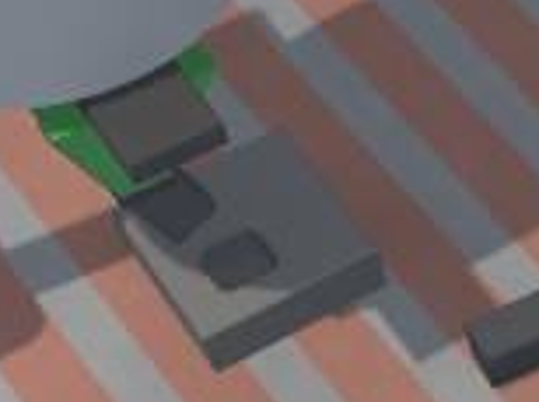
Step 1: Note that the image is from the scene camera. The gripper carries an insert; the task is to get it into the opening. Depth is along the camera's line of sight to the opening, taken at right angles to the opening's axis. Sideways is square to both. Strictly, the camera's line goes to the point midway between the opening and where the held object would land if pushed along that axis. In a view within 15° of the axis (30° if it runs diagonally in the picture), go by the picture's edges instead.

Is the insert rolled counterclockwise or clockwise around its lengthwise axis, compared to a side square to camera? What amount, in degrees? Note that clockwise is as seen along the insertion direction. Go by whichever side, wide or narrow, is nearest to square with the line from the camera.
Clockwise, 7 degrees
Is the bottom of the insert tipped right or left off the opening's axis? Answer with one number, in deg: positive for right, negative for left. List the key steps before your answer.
Bottom at (191, 216)
10 mm back along its center line: (155, 187)
If it were straight, that would be at (179, 185)
The difference has a component of 23.4 px left
At about 5.19 px/mm, that's 23.4 / 5.19 = 4.5 mm
Its rear end leans asin(4.5 / 10) = 27° that way, so its bottom points right
=> 27
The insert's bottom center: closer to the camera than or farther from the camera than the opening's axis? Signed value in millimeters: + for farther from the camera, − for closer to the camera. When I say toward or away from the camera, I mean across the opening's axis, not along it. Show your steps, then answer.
Bottom at (191, 216), opening at (238, 259)
Gap along the axis ≈ 10.3 mm
Pushed straight in, it lands at (202, 248)
Its miss has a component of 21.8 px farther from the camera
Scale that way ≈ 3.66 px/mm
Offset = 21.8 / 3.66 = 6.0 mm
=> 6.0
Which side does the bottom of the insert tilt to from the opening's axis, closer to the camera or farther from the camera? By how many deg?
Closer, 19 degrees
